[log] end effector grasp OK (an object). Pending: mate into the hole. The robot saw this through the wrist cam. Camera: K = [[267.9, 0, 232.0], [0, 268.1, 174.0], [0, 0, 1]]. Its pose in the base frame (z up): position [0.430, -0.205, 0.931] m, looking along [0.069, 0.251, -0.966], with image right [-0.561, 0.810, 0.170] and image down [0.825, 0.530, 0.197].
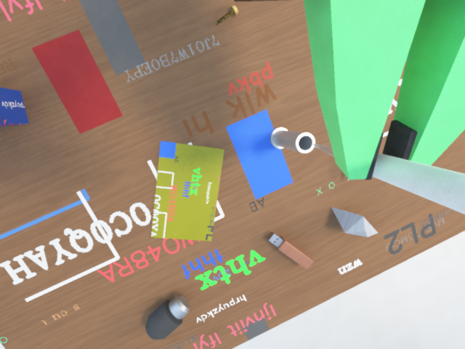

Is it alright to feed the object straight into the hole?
No. Swing the object's back end 2 deg up in the image and 8 deg away from the camera, pivoting on its tip. Then slide it straight in.
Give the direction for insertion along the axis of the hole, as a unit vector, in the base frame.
[0.00, 0.00, -1.00]
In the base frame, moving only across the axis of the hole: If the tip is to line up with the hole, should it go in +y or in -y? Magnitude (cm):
+y, 0.1 cm
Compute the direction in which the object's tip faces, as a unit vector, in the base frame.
[-0.09, 0.11, -0.99]
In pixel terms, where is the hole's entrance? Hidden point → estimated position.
(305, 143)
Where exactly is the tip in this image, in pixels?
(313, 144)
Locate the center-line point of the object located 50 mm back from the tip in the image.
(347, 155)
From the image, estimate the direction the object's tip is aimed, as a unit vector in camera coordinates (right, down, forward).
[-0.03, -0.21, 0.98]
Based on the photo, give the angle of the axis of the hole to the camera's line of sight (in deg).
25 deg
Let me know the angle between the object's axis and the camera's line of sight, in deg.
19 deg
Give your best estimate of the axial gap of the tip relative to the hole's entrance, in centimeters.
1.4 cm
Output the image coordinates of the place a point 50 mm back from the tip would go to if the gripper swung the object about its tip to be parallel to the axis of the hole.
(362, 154)
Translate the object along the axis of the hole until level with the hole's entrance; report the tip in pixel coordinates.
(304, 143)
